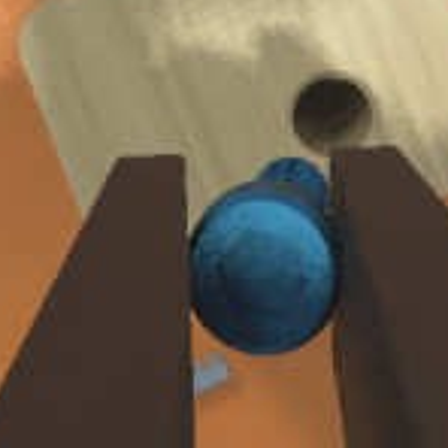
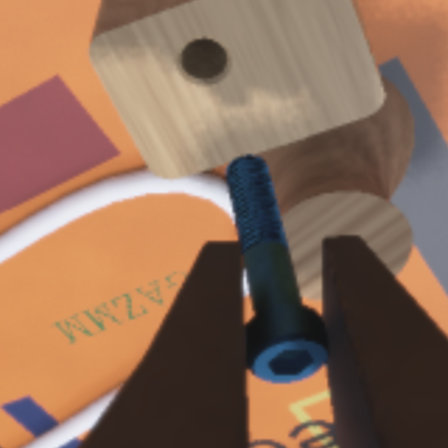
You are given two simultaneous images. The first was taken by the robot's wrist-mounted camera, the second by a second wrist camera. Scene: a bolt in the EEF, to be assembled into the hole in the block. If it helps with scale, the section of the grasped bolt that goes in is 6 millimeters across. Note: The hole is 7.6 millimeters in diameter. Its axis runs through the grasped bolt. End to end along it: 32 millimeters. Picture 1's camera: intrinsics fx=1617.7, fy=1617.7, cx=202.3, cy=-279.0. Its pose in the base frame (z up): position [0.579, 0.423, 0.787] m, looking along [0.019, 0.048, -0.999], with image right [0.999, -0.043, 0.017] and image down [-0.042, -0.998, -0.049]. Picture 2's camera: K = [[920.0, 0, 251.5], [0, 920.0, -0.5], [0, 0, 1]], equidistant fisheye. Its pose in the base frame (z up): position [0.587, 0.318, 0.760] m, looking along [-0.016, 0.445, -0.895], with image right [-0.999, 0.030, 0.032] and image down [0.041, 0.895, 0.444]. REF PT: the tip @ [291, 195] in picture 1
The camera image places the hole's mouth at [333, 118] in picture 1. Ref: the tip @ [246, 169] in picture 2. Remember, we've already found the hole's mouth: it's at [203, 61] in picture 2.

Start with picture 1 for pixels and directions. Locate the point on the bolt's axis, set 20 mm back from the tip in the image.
[274, 239]
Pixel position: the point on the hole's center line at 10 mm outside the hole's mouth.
[344, 141]
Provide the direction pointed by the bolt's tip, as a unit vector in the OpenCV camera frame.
[0.11, 0.15, 0.98]
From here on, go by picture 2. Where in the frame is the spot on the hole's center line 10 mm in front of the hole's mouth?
[203, 94]
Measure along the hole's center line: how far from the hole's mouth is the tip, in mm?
29.0 mm
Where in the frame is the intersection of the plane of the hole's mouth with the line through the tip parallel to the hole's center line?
[241, 60]
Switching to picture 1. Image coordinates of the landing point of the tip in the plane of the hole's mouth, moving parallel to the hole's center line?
[269, 120]
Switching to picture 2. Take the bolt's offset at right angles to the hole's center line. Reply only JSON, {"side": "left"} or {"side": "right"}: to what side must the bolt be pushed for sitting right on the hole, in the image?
{"side": "left"}
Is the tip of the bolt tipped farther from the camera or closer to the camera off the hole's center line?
Closer
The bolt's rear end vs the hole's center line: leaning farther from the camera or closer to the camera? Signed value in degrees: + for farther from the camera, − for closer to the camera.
6
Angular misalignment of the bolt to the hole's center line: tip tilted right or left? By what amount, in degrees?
7° left
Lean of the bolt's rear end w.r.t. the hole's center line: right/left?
Right
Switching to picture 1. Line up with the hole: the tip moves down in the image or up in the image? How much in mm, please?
0.2 mm up
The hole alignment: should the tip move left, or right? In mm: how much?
6.0 mm right
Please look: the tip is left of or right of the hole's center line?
Left
